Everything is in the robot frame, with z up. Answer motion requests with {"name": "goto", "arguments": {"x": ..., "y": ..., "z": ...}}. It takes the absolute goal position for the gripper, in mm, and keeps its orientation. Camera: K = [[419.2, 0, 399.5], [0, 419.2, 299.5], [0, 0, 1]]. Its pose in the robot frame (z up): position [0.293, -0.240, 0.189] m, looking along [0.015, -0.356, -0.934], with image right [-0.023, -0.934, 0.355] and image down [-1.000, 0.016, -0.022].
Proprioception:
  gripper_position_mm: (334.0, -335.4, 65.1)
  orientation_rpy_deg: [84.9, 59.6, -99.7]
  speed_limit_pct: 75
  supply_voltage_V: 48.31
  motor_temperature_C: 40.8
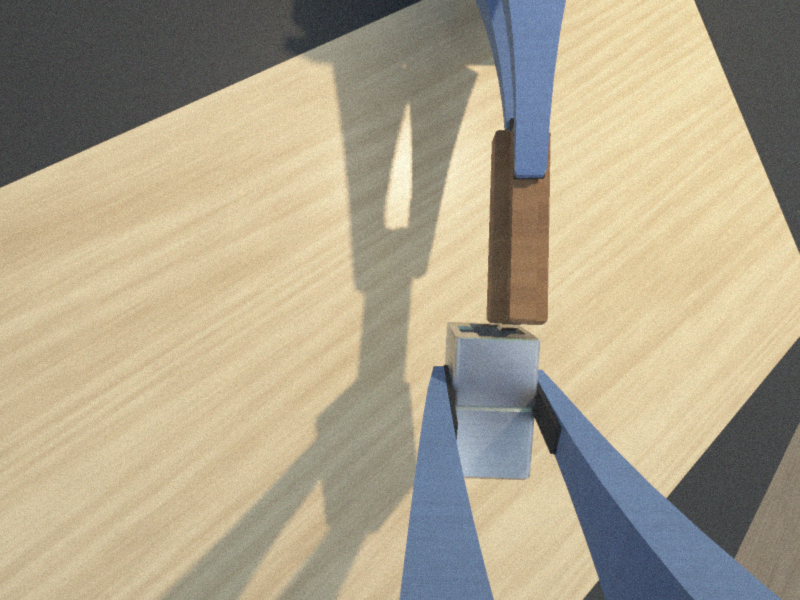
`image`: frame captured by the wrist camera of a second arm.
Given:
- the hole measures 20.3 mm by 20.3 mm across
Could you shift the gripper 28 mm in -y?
{"name": "goto", "arguments": {"x": 334.0, "y": -363.4, "z": 65.1}}
